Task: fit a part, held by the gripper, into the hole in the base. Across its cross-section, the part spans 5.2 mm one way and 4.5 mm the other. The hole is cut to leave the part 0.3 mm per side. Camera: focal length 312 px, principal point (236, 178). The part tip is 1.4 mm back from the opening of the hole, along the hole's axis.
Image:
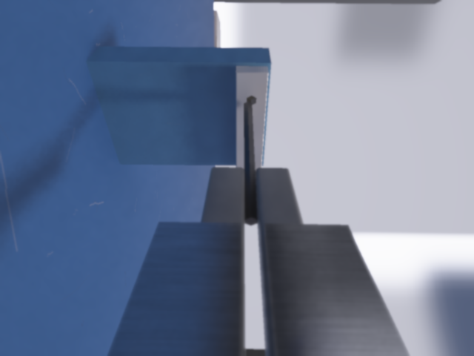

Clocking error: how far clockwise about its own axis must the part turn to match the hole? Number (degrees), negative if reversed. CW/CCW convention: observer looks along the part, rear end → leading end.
0.0
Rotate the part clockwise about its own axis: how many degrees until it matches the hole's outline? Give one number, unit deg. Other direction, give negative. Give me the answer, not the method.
0.0
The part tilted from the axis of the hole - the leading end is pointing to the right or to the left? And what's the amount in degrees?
0.2° left
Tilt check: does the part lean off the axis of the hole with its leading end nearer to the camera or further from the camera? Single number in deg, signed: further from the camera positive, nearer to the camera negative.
-0.1
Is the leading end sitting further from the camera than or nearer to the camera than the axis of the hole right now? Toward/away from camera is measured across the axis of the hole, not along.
further
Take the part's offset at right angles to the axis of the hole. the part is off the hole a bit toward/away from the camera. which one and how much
away, 2 mm
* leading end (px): (247, 105)
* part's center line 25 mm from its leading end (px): (248, 131)
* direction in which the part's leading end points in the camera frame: [0.01, -0.68, 0.73]
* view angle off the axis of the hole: 28.9°
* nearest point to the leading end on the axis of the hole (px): (251, 101)
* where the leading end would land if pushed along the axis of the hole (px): (247, 104)
